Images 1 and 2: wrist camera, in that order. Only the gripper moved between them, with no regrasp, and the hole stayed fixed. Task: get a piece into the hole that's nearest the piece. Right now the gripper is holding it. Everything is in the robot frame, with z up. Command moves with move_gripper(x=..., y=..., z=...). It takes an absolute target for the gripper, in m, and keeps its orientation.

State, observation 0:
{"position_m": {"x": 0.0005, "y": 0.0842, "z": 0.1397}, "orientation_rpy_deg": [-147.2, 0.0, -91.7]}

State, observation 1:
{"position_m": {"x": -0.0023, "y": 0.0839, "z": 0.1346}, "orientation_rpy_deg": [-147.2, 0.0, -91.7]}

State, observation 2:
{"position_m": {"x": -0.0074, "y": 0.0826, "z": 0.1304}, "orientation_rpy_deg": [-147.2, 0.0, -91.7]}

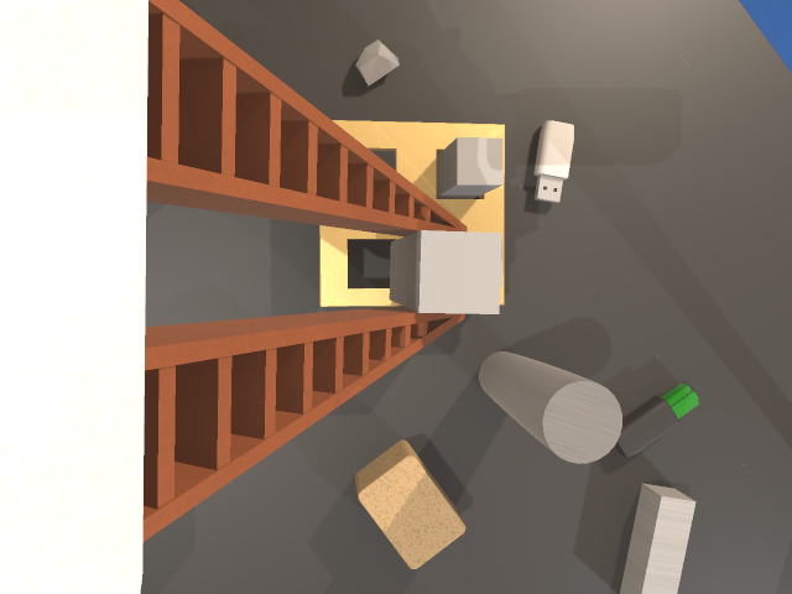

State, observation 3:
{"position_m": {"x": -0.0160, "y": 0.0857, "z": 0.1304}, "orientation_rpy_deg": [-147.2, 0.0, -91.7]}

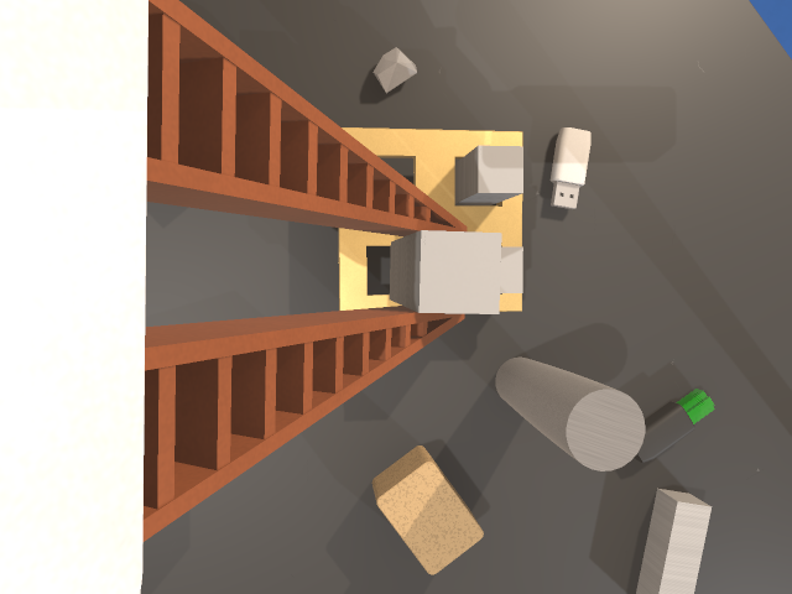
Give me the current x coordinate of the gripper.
-0.0160
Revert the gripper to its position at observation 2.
move_gripper(x=-0.0074, y=0.0826, z=0.1304)
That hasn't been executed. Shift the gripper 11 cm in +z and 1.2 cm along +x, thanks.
move_gripper(x=-0.0040, y=0.0857, z=0.2404)
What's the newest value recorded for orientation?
[-147.2, 0.0, -91.7]
